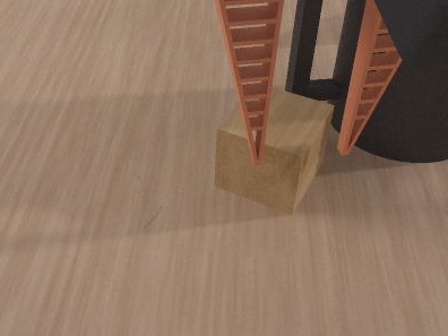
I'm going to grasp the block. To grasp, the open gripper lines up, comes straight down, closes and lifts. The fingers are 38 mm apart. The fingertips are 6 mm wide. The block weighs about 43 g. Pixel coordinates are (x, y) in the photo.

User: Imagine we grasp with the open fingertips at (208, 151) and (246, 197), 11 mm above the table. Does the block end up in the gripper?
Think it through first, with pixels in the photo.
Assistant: Way in: clear.
The fingers overlap it by 26 mm from their tips.
They only catch its edge, so the first finger pushes it aside.
Answer: No
